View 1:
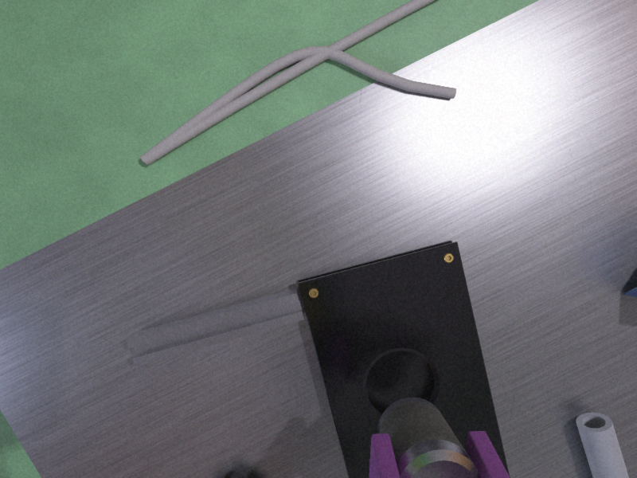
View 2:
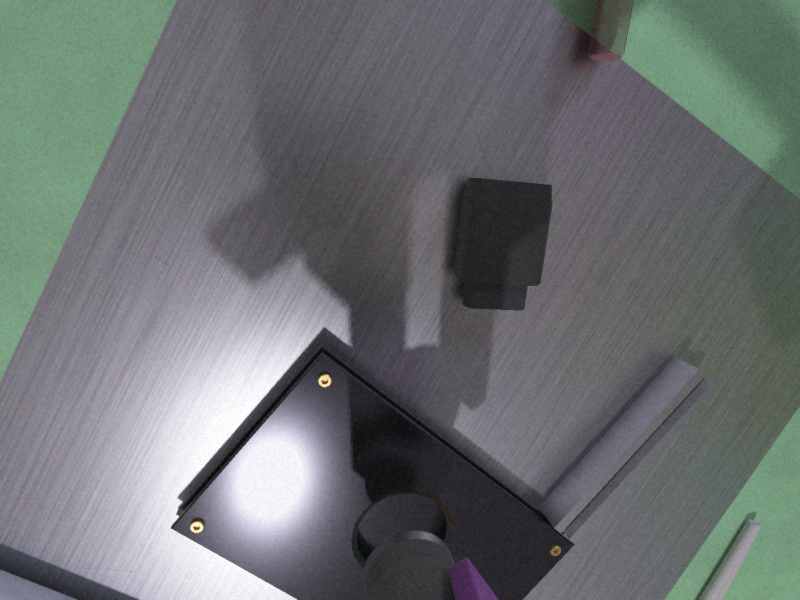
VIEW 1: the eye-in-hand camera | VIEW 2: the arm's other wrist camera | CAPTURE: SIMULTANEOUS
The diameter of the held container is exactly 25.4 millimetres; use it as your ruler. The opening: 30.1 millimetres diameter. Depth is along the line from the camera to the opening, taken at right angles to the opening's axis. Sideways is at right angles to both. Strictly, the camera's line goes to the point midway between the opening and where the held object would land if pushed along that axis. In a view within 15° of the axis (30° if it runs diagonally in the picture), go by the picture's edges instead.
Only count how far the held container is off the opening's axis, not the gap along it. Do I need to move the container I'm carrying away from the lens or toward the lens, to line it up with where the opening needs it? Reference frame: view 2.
I need to move it away from the lens.
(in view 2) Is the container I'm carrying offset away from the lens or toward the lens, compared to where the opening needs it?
It's offset toward the lens.
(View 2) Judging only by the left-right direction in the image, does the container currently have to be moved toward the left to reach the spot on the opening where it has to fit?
No
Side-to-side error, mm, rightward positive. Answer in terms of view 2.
-1 mm
